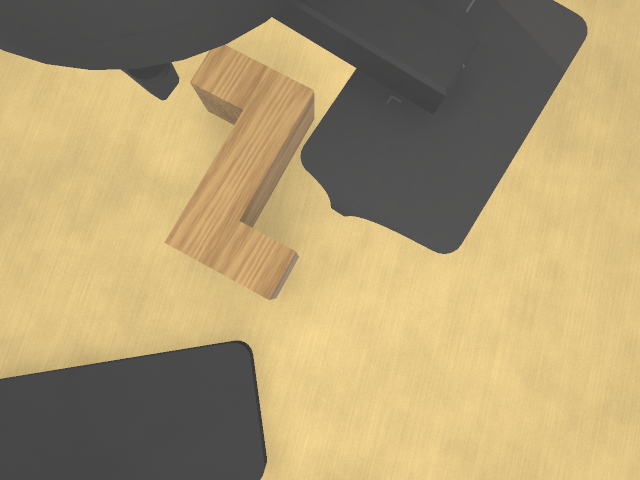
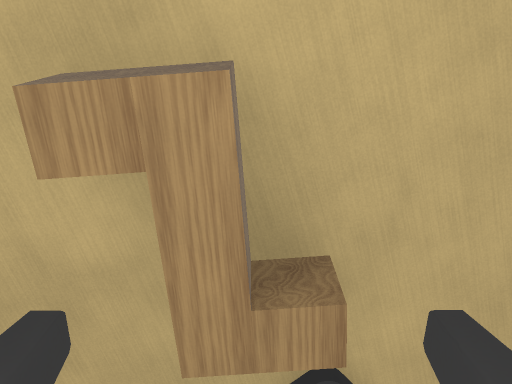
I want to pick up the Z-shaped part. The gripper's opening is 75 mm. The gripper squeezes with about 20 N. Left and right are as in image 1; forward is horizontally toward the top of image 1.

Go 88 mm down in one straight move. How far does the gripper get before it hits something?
About 73 mm
